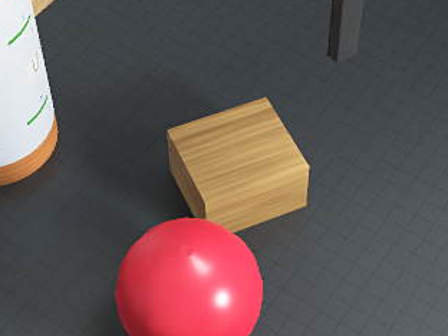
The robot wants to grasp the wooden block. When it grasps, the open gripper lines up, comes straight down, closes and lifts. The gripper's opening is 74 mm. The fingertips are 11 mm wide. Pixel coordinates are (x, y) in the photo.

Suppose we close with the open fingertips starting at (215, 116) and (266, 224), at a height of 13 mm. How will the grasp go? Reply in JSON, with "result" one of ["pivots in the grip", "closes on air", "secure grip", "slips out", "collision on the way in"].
{"result": "secure grip"}
